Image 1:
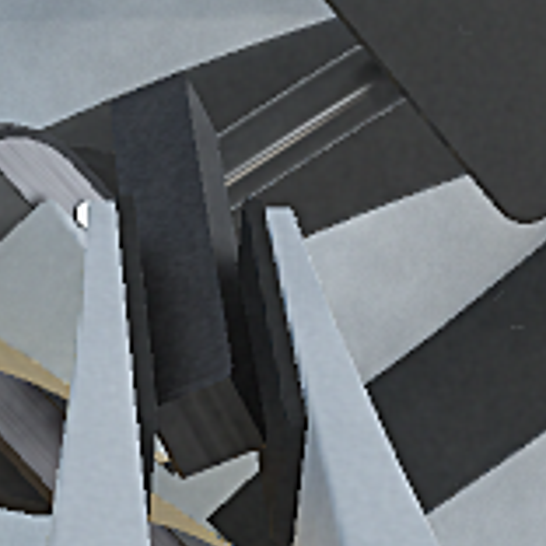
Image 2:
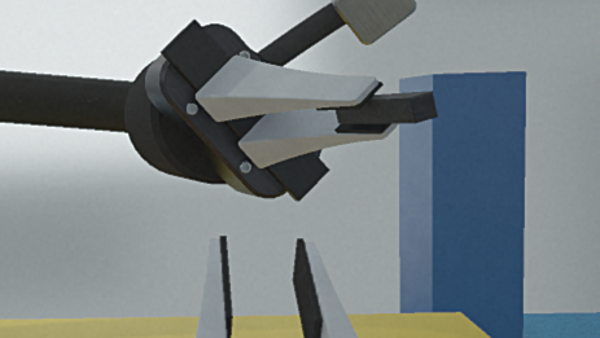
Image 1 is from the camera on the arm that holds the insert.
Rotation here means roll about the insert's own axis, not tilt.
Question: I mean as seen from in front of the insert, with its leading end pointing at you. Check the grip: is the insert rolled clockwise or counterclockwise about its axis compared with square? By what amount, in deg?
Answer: clockwise, 29°
